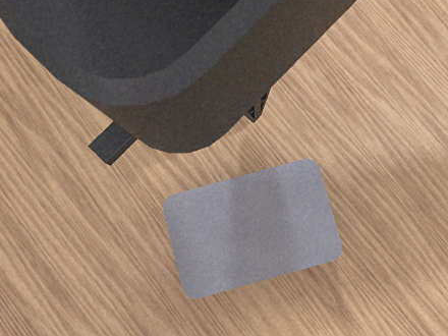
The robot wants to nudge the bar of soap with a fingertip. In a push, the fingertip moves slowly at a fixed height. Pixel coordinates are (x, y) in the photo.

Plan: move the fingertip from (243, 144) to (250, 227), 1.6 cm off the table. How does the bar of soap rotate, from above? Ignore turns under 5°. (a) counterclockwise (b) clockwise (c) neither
c

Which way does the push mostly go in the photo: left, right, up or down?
down
